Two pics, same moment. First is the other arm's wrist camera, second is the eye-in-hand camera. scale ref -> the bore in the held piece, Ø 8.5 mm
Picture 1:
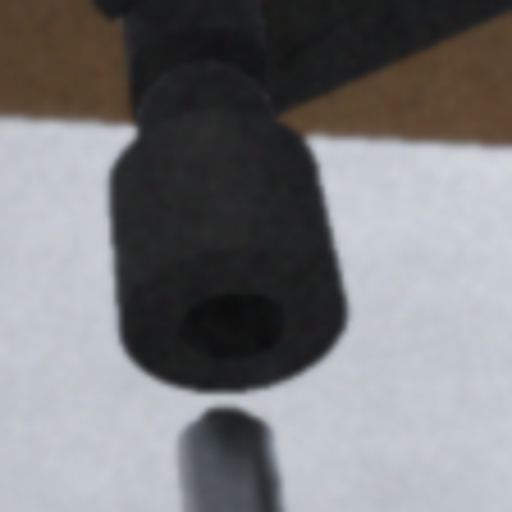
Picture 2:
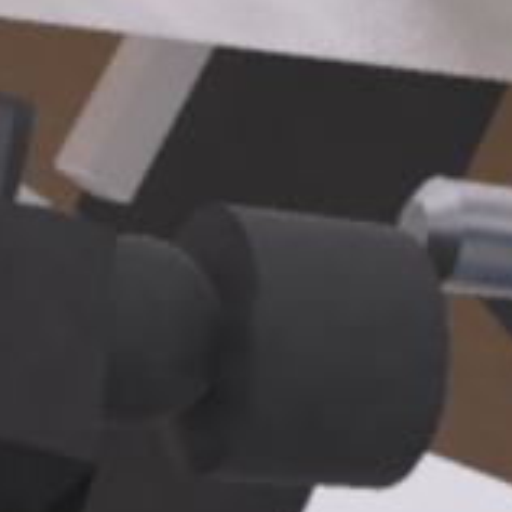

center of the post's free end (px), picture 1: (222, 421)
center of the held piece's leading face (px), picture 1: (234, 326)
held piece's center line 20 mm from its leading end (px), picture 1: (205, 131)
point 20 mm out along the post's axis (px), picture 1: (196, 219)
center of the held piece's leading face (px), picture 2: (383, 355)
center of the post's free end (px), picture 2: (412, 229)
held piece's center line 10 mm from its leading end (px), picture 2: (257, 343)
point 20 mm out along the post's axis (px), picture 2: (162, 197)
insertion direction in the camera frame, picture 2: [0.92, 0.17, 0.35]
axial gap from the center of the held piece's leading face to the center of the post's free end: 2.1 mm
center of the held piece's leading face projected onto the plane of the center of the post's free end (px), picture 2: (409, 358)
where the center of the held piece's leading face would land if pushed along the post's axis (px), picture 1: (237, 350)

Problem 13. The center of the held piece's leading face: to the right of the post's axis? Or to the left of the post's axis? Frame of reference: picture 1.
right

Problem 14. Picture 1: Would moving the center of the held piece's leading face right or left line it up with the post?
left

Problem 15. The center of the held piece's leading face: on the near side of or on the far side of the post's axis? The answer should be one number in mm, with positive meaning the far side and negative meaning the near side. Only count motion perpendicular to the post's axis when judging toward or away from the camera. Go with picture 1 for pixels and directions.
-8.9

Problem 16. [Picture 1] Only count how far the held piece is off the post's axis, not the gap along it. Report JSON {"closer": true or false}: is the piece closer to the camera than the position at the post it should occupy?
{"closer": true}

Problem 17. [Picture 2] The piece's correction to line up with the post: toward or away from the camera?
Away

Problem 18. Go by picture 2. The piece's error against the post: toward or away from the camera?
Toward
